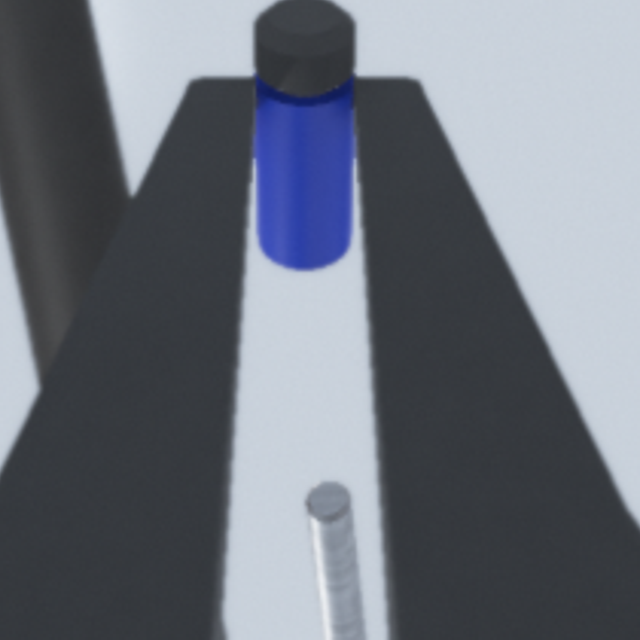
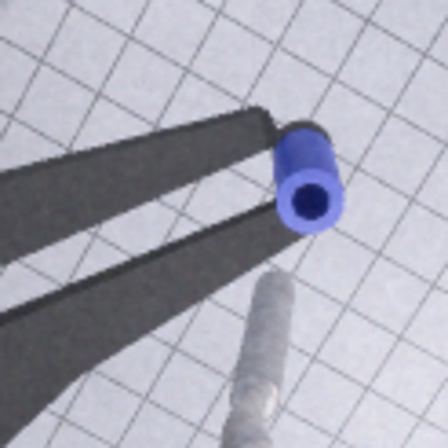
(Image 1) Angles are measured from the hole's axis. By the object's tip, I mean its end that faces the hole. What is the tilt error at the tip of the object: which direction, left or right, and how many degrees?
Left, 6°

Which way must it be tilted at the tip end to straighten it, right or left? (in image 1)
right

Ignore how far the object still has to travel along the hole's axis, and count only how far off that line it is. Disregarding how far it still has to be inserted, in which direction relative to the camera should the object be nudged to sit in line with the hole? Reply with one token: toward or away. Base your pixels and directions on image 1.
away

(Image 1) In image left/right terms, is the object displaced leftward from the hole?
No

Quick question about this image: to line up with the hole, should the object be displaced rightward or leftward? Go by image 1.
It should be displaced leftward.

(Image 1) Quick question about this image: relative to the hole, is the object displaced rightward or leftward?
It's displaced rightward.

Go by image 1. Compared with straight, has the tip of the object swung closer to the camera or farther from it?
farther

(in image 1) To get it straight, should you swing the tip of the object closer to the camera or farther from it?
closer
